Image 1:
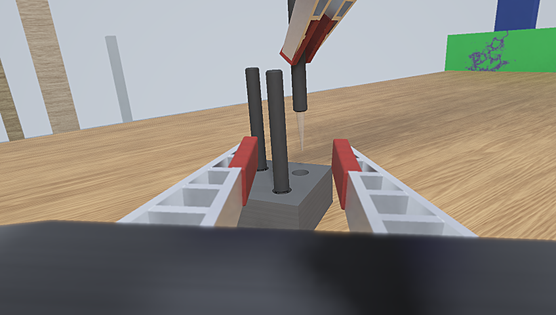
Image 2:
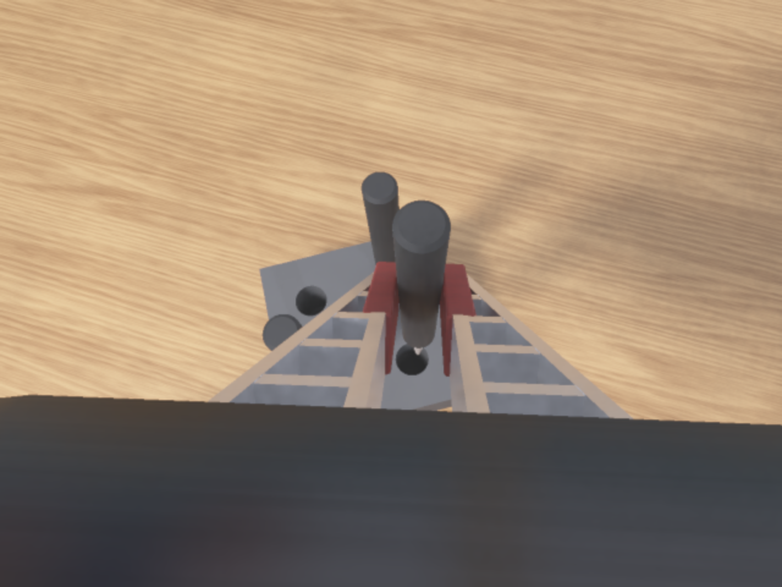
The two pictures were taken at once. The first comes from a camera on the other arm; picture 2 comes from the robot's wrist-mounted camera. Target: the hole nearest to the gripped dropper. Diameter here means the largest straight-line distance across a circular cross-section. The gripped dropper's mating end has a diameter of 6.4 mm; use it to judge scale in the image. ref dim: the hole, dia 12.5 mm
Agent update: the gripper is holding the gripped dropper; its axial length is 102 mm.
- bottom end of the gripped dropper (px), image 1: x=302, y=150
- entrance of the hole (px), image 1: x=300, y=172
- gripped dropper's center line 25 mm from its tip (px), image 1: x=300, y=115
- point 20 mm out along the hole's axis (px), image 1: x=299, y=145
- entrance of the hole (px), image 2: x=412, y=359
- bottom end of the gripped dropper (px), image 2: x=418, y=352
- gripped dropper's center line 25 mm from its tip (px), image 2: x=418, y=335
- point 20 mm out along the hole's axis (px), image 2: x=411, y=347
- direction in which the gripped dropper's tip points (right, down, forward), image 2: [0.04, 0.31, 0.95]
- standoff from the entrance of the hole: 16.2 mm
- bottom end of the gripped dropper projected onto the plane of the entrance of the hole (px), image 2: x=417, y=361
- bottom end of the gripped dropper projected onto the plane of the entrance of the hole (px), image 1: x=303, y=171
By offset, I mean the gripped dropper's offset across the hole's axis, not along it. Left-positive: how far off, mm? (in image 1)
-2.0 mm
